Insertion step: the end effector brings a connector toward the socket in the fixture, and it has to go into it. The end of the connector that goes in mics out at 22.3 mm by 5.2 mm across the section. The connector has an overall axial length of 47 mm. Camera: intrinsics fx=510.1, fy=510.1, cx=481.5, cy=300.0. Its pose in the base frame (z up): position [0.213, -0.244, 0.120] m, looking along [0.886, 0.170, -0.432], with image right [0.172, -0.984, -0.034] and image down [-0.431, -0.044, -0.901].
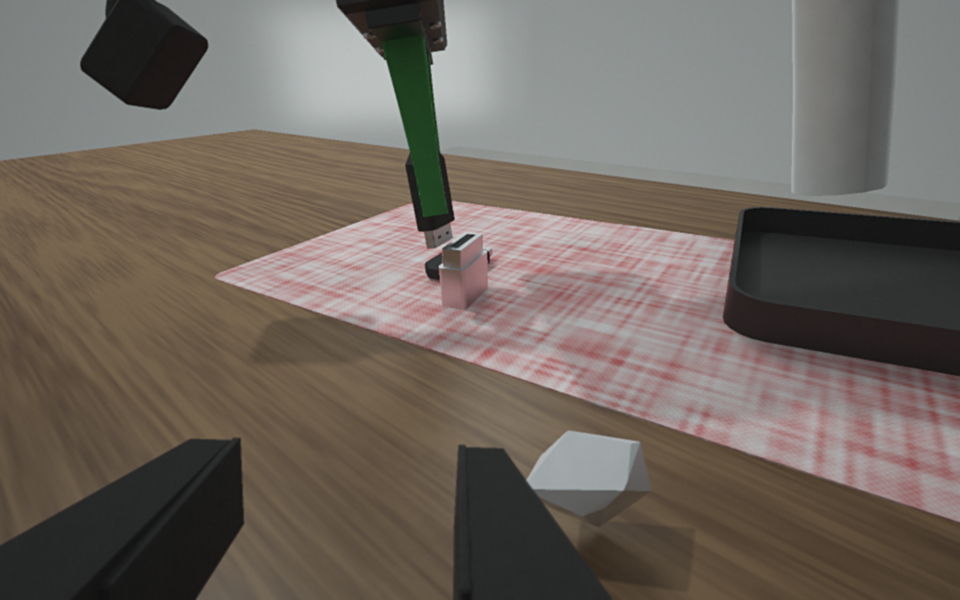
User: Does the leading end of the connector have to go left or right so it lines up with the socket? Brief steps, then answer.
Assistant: Tip at (440, 243), socket at (462, 240)
Gap along the axis ≈ 2.1 mm
Pushed straight in, it lands at (440, 247)
Its miss has a component of 22.5 px left
Scale that way ≈ 1.93 px/mm
Offset = 22.5 / 1.93 = 11.7 mm
Answer: Right
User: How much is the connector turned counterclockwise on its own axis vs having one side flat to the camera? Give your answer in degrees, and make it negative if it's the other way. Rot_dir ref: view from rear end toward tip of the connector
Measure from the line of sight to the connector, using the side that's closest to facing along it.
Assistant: -27
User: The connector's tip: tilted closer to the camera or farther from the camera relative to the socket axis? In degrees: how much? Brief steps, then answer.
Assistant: If it were straight, the connector would be seen about 71° from end-on
It's seen about 80° from end-on
Its rear end leans 80 - 71 = 9° farther from the camera, so its tip points closer to the camera
Answer: 9° closer
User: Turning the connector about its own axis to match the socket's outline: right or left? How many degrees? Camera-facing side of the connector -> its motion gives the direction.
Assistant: 4° left
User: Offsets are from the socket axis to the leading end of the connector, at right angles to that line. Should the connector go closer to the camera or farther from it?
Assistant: Farther
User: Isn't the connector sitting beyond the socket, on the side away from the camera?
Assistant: No
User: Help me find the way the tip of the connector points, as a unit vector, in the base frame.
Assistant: [-0.11, -0.14, -0.98]
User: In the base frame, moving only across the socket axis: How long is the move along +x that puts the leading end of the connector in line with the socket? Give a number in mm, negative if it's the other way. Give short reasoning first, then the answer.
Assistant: Move right ≈ 11.7 mm, along [0.24, -0.97, 0.00]
Move farther from the camera ≈ 8.8 mm, along [0.97, 0.24, 0.00]
x: 11.7 × 0.24 + 8.8 × 0.97 = 11.3 mm
Answer: 11.3
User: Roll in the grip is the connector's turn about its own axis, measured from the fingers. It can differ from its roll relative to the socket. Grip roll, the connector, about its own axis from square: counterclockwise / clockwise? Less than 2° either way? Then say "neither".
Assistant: Clockwise
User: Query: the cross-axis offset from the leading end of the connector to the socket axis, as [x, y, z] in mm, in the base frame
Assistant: [11.4, -9.2, 0.0]
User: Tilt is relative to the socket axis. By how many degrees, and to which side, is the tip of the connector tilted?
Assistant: 6° to the right
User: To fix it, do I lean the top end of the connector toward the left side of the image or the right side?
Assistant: Right side
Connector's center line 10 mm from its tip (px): (436, 224)
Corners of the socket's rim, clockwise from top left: (448, 247), (467, 233), (476, 234), (458, 248)
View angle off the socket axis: 71°
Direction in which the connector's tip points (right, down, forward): [0.15, 0.94, 0.30]
